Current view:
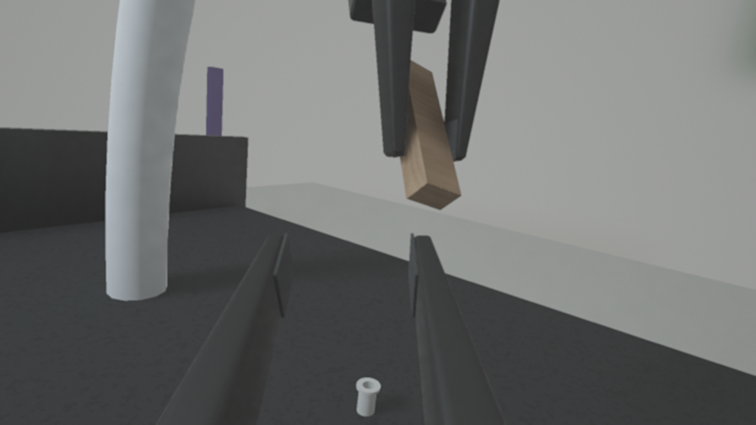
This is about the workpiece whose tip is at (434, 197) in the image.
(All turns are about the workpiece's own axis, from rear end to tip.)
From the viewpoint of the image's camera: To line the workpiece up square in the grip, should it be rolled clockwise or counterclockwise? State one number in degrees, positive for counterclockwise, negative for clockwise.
22

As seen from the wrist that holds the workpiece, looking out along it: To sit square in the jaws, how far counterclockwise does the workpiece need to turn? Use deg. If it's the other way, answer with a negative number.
-22

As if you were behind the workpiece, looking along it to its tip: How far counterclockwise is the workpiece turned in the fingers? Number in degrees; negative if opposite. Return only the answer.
22
